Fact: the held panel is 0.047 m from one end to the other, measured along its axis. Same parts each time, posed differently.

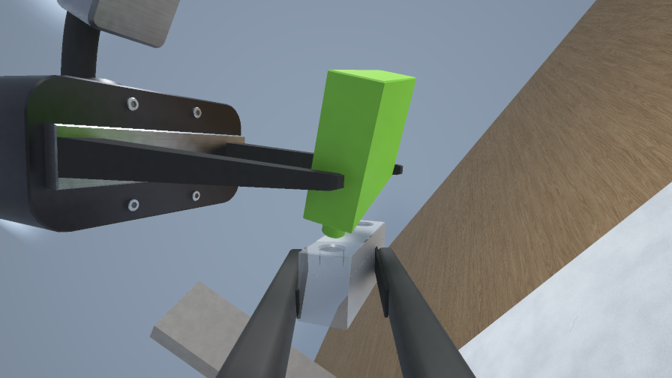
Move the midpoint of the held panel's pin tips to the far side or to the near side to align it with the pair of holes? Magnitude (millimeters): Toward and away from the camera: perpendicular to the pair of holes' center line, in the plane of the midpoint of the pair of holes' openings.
far side, 14.7 mm
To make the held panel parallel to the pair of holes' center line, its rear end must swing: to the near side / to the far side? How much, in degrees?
far side, 14°
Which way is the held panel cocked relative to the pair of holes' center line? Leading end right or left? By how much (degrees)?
left, 10°
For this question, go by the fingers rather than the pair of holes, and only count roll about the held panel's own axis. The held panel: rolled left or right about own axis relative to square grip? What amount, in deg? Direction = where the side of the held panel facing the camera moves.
right, 7°
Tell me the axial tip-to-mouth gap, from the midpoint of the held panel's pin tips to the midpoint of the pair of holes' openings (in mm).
12.6 mm

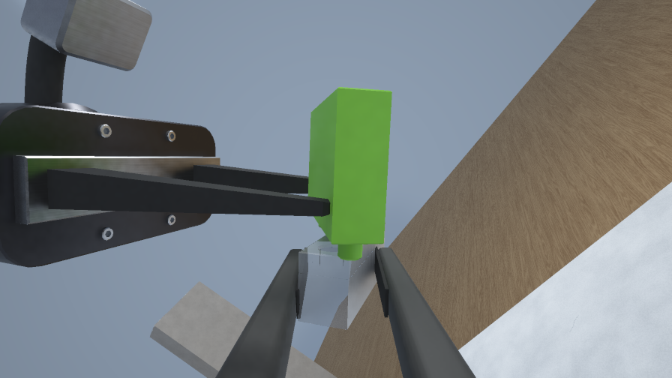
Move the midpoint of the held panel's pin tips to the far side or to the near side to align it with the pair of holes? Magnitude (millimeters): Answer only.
far side, 19.0 mm
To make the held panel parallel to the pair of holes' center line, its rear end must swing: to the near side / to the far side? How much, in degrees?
near side, 1°
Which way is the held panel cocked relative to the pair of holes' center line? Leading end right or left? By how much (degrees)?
left, 1°
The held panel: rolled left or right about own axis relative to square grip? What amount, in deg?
right, 28°
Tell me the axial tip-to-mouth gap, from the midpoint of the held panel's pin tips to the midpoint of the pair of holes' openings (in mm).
2.3 mm

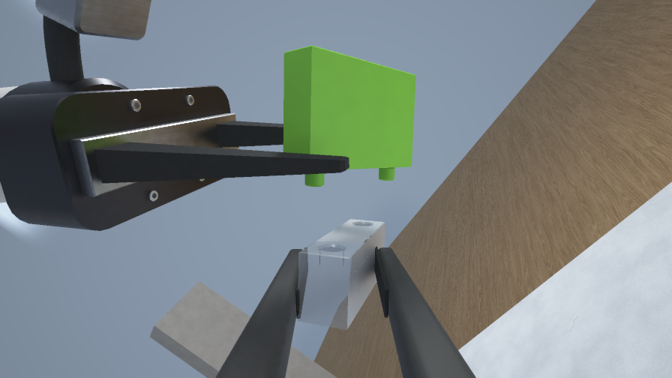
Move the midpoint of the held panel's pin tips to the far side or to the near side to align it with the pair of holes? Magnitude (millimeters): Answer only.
near side, 5.8 mm
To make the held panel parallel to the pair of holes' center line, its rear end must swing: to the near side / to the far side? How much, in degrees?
0°
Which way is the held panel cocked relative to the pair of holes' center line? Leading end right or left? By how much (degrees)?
0°
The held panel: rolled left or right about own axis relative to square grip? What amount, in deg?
left, 26°
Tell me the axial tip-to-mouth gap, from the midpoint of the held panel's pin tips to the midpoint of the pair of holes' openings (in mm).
20.1 mm

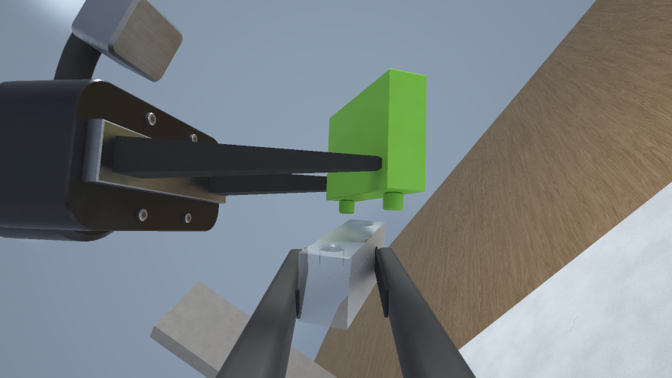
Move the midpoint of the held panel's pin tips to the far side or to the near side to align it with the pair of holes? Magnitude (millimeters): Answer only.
near side, 3.2 mm
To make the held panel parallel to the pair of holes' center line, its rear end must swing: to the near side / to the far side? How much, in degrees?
near side, 13°
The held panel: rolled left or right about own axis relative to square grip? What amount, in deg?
right, 28°
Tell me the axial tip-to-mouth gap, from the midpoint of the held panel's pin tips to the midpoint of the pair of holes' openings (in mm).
8.6 mm

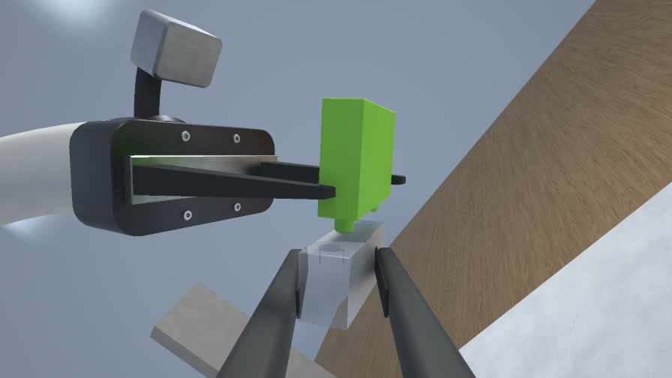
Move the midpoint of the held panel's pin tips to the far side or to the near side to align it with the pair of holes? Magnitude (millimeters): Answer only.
near side, 9.3 mm
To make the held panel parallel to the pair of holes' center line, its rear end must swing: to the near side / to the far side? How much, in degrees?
far side, 2°
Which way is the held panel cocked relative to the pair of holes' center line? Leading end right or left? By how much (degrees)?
left, 1°
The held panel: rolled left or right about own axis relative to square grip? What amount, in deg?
right, 12°
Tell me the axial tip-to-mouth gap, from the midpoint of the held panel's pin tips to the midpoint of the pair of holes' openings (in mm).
4.3 mm

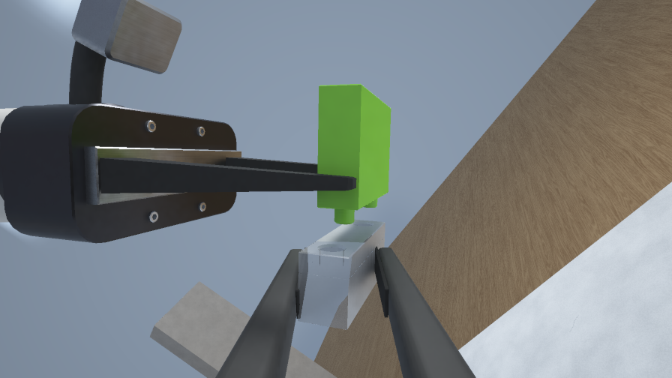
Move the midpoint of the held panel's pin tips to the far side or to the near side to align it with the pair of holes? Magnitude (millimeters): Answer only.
near side, 6.2 mm
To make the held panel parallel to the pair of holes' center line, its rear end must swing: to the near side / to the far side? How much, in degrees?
near side, 1°
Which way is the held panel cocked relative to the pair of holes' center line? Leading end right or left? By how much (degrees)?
0°
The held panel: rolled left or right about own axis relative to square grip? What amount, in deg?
0°
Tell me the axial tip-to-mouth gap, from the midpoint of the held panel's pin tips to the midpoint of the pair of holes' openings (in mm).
7.2 mm

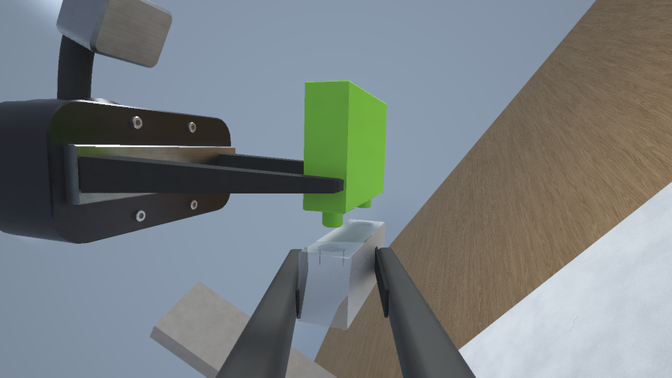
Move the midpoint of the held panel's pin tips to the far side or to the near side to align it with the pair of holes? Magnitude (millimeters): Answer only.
0.0 mm
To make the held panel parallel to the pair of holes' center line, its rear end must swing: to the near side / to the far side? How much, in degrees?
0°
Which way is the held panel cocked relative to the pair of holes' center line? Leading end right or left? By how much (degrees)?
0°
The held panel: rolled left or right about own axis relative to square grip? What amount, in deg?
0°
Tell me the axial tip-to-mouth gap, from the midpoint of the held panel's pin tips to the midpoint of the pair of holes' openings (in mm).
7.7 mm

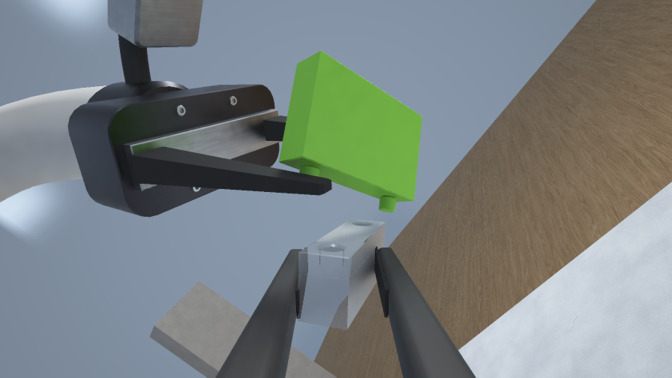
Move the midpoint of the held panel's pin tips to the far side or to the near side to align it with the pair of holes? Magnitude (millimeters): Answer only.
near side, 0.1 mm
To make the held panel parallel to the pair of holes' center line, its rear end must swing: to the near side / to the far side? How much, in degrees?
near side, 20°
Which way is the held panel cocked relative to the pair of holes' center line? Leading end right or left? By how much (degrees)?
left, 6°
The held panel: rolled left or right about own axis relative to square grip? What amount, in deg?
left, 15°
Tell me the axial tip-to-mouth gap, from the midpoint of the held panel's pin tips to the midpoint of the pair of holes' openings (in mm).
14.3 mm
